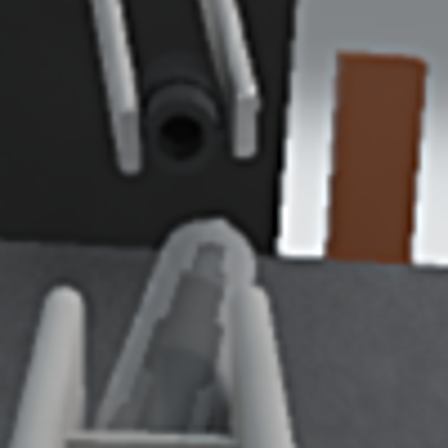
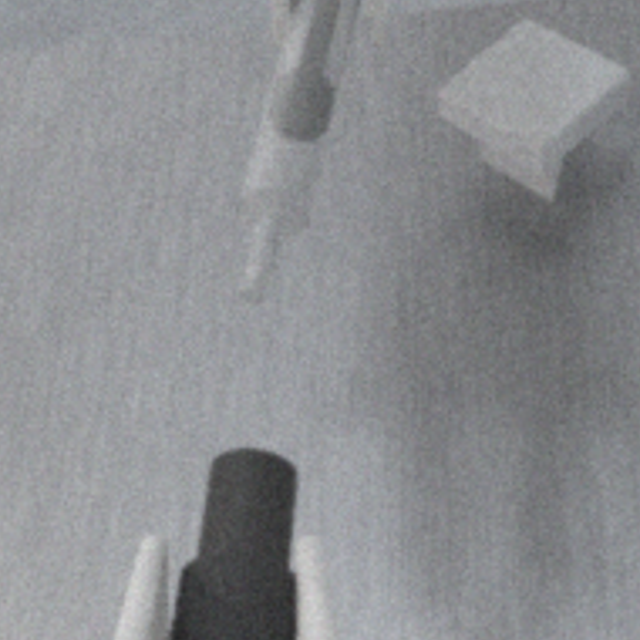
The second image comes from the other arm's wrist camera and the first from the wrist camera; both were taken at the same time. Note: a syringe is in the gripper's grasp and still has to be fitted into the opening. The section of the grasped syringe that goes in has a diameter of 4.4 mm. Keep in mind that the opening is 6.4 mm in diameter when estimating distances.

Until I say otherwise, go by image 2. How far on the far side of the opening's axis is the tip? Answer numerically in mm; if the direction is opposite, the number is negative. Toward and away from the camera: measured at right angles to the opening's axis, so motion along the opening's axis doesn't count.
6

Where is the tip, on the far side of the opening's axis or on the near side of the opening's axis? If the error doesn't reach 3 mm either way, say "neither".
far side

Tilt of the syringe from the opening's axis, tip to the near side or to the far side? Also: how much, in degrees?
1.5 degrees to the far side

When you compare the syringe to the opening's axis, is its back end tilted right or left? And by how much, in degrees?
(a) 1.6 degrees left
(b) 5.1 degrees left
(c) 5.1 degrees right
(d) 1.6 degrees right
c

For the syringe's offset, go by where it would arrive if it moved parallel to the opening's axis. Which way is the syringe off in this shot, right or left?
It's off to the left.

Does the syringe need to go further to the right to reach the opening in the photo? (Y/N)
Y

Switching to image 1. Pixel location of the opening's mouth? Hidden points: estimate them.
[180, 137]

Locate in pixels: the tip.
[216, 233]

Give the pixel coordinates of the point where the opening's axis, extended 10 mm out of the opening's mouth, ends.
[181, 152]

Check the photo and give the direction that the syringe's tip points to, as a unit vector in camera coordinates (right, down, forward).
[0.11, -0.11, 0.99]

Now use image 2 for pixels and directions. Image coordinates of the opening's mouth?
[254, 473]

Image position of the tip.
[252, 297]

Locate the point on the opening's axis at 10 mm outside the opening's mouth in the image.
[262, 402]

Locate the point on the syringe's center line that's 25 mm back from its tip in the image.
[286, 166]

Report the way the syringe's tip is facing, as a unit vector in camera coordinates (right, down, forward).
[-0.20, 0.78, -0.60]

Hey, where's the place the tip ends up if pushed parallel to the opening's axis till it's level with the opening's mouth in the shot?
[224, 496]

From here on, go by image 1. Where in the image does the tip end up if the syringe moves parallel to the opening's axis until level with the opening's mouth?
[211, 175]

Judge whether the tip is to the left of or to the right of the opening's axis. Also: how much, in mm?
4 mm right

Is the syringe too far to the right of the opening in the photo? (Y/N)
Y
